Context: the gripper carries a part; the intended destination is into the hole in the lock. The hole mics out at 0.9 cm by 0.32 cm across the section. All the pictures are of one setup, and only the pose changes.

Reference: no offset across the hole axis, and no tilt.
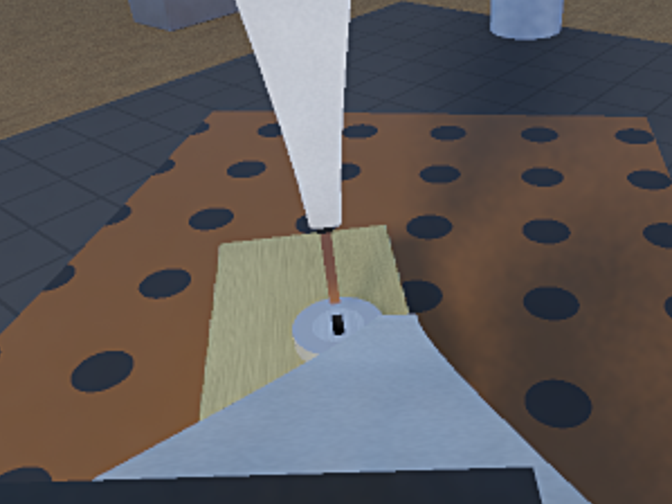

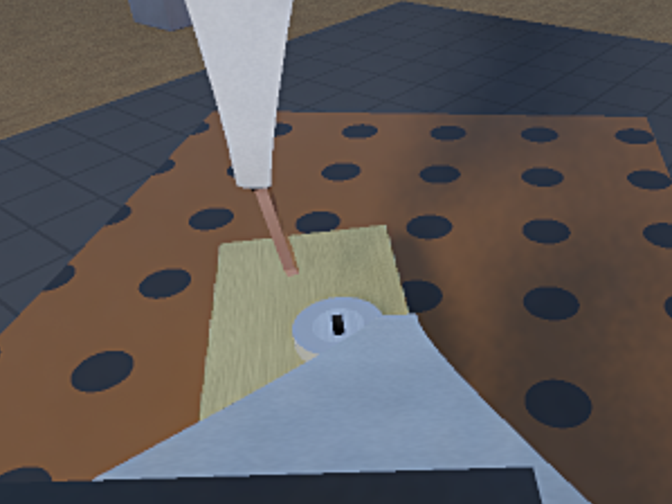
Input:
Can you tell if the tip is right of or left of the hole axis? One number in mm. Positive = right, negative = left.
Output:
-9.5
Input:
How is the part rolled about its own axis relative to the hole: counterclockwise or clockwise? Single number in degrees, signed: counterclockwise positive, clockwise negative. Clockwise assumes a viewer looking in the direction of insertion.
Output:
0.0
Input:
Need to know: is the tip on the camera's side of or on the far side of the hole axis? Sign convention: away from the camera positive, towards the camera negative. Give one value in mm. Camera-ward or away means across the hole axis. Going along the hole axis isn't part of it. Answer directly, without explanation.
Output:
-0.8
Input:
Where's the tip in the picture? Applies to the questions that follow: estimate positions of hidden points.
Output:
(293, 273)

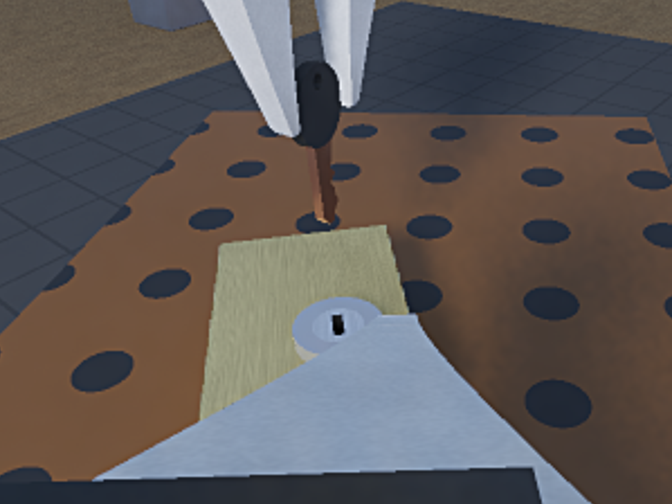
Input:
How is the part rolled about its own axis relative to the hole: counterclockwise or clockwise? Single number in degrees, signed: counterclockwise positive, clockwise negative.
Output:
-34.4
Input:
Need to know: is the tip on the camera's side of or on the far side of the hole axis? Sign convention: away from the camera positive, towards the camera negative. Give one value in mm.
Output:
23.5
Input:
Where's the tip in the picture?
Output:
(328, 220)

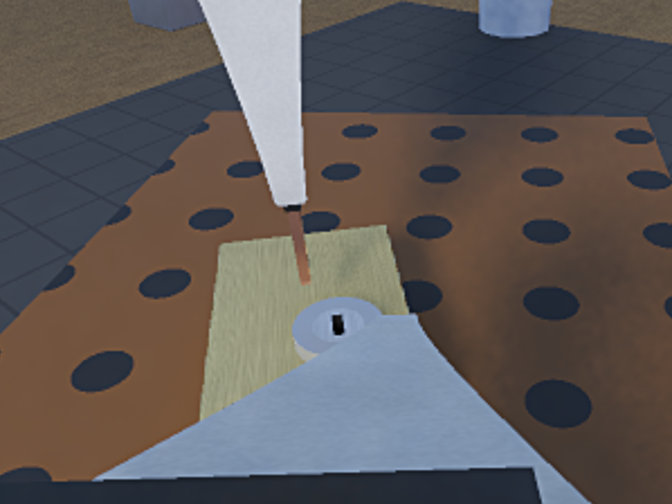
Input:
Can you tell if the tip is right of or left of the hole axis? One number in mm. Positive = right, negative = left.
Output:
-6.9
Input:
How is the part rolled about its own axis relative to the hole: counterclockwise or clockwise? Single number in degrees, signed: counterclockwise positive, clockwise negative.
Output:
0.0
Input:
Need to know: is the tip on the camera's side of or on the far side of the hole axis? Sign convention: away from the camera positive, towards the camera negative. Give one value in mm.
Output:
7.8
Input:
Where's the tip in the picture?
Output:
(306, 282)

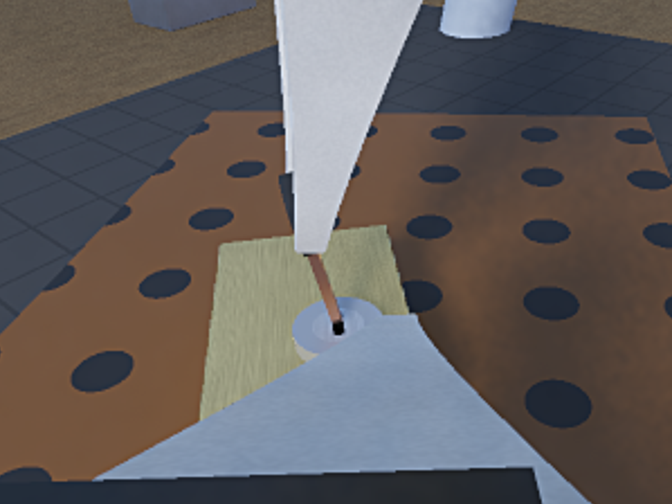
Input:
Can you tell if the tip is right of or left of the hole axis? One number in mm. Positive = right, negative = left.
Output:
0.0
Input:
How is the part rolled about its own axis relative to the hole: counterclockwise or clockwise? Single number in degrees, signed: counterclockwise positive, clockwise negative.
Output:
2.9
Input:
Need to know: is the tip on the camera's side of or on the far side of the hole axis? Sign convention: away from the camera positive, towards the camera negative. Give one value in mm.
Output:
1.5
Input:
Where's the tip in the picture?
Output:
(337, 319)
